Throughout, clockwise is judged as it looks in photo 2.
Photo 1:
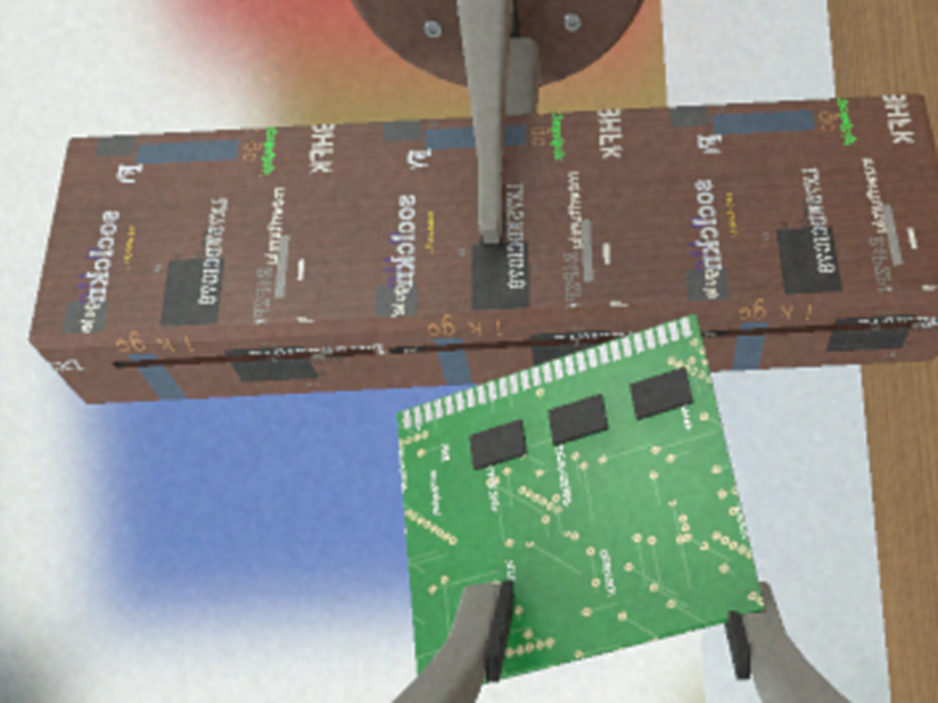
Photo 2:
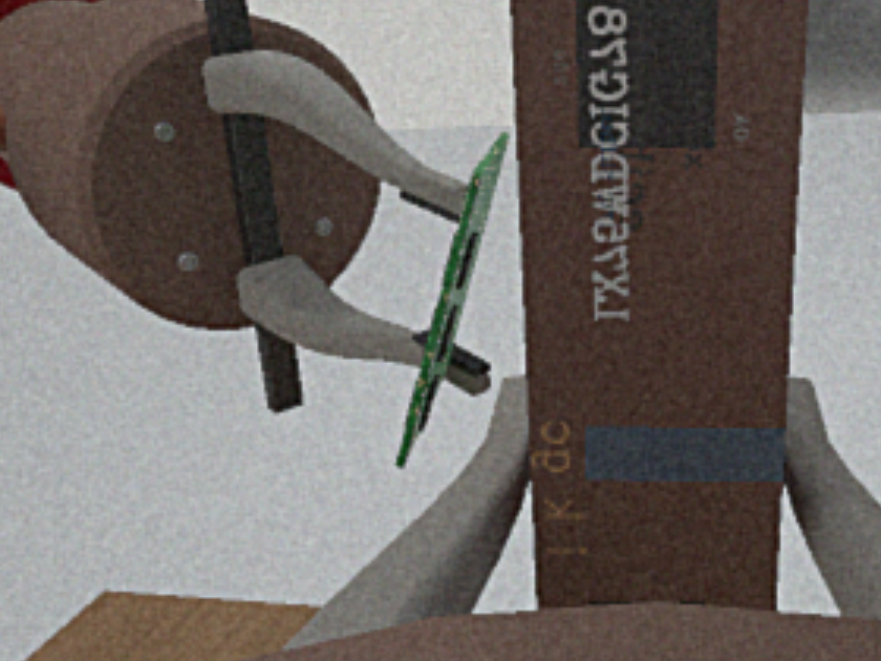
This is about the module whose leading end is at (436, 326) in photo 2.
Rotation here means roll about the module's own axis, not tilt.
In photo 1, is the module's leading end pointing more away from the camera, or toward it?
Away
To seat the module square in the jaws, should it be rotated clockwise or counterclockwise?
Counterclockwise
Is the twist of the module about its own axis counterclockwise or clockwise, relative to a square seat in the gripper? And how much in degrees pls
17° clockwise
